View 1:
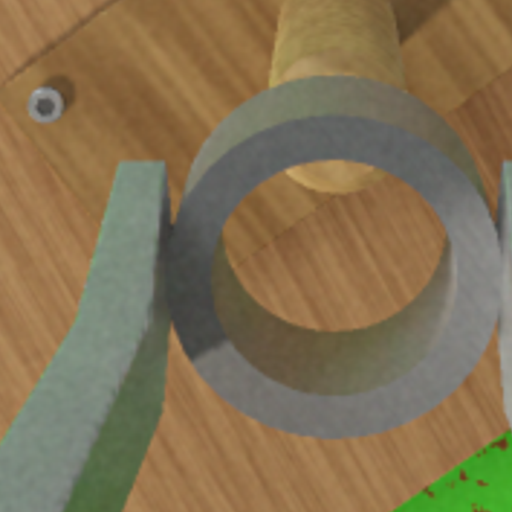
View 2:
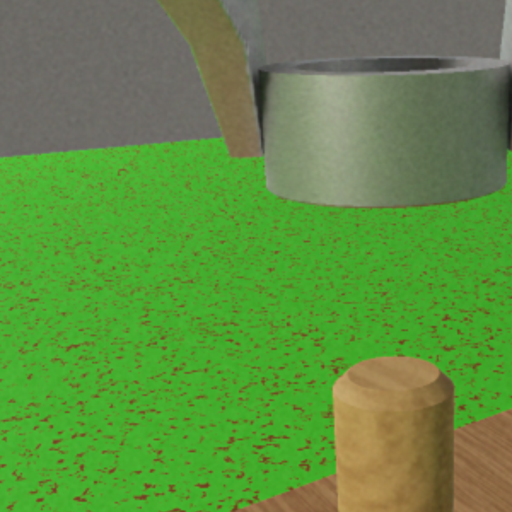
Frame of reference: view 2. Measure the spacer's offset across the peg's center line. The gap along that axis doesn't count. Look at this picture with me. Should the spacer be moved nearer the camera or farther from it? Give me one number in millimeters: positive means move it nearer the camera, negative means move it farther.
-1.9 mm
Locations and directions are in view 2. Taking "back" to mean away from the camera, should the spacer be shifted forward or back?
back
